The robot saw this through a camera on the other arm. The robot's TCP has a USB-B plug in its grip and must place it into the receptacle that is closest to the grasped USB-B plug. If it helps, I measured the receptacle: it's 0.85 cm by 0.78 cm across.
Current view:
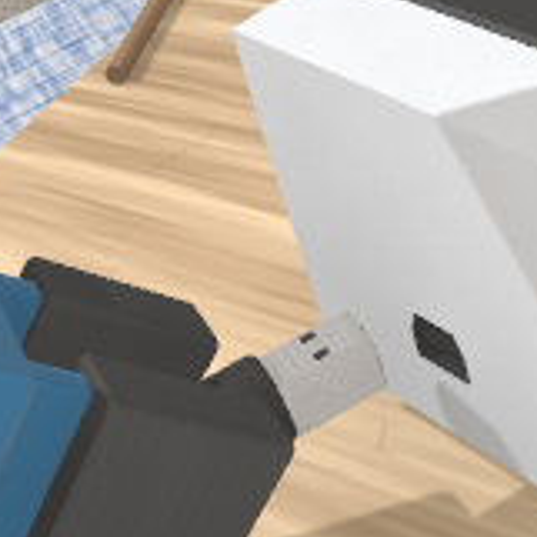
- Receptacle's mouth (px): (438, 347)
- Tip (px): (365, 344)
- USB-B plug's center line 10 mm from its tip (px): (290, 387)
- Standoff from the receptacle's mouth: 5 mm
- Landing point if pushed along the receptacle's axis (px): (396, 318)
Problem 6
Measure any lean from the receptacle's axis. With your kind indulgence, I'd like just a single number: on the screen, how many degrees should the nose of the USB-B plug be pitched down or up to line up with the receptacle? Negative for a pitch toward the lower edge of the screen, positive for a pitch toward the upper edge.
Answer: +11.5°
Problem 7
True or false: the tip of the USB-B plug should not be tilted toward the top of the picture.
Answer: False
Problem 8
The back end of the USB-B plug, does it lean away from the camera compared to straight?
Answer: Yes
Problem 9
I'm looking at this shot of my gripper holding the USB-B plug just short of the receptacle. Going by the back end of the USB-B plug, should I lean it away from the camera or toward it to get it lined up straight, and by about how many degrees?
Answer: Toward the camera, 9.0°
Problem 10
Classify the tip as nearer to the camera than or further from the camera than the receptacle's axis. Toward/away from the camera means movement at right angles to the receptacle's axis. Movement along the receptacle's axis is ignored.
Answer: Further
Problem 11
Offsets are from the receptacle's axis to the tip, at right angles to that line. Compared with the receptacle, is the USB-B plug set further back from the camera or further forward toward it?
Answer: Further back
